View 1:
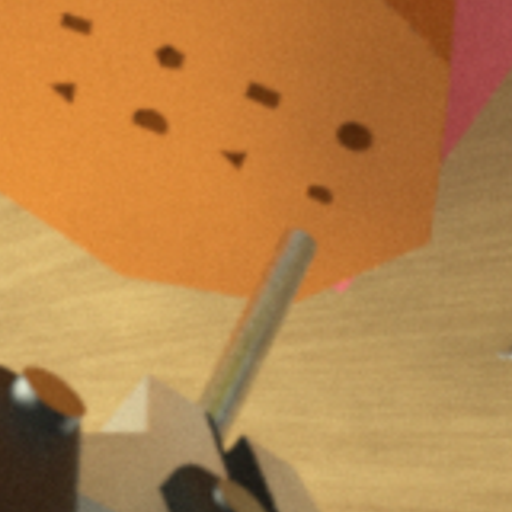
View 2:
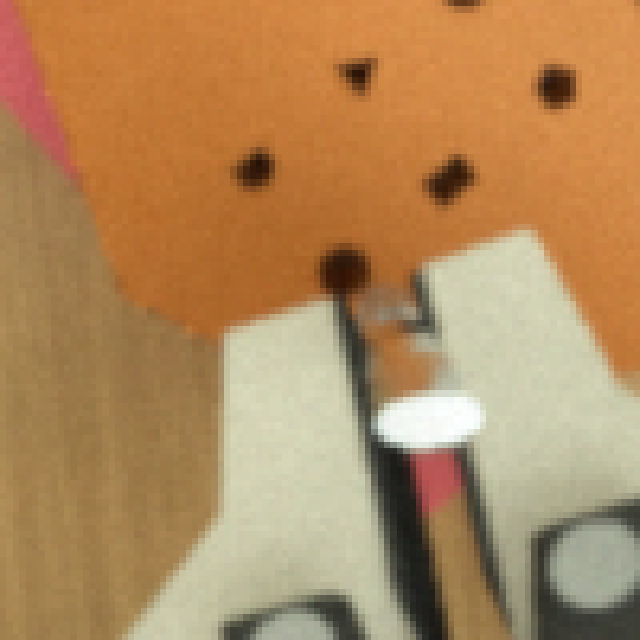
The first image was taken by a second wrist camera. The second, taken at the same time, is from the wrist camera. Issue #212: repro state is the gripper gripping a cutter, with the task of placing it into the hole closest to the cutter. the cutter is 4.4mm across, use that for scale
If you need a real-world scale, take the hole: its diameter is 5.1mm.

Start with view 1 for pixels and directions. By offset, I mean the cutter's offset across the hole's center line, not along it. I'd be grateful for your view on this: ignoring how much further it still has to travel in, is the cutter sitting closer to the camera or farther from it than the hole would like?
closer
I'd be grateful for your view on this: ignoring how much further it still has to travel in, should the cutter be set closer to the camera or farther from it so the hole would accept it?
farther
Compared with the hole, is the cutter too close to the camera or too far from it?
Too close
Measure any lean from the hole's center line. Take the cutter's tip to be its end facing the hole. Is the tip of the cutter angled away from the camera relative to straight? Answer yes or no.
no
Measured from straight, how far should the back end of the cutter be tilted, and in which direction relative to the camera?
4°, toward the camera
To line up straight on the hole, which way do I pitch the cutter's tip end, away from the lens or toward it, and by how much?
Away from the lens, 4°
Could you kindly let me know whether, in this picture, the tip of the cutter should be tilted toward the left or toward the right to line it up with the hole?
The tip should be tilted toward the left.
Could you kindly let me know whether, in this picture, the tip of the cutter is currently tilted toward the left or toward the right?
The tip is tilted toward the right.
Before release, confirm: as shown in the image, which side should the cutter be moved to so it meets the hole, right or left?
Right
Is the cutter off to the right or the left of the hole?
It's off to the left.
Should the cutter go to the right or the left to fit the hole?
It should go to the right.
